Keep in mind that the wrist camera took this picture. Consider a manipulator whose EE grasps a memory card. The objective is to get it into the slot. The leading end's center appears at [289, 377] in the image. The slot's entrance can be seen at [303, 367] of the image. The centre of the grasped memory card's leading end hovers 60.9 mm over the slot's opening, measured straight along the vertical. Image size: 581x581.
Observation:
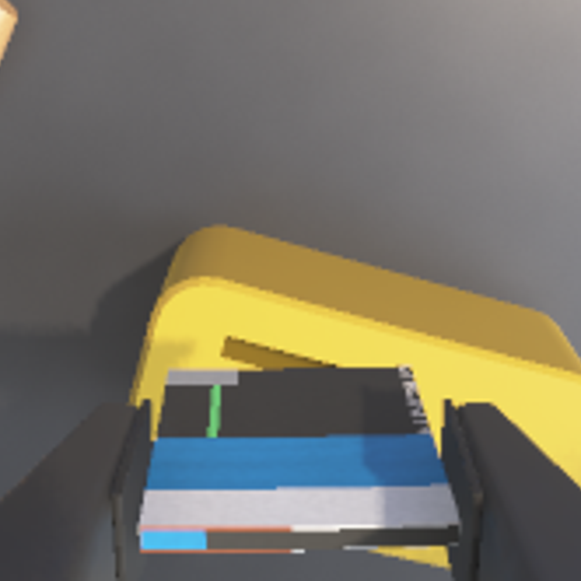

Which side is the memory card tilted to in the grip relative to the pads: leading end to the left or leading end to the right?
Left
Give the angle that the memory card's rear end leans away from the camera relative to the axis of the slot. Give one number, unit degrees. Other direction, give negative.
+1.7
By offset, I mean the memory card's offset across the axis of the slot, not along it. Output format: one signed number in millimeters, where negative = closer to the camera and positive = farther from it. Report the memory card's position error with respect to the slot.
-21.5
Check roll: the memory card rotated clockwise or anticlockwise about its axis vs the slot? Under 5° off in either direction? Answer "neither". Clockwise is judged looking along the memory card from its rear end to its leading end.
Anticlockwise
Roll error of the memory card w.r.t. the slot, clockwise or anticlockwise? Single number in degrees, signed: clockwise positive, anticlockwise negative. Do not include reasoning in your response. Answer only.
-16.0
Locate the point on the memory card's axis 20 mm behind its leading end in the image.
[295, 467]
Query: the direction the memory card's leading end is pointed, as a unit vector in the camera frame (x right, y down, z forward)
[-0.03, -0.20, 0.98]
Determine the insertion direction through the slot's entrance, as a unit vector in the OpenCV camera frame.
[0.00, -0.17, 0.99]
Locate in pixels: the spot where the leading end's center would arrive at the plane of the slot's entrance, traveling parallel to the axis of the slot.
[292, 232]
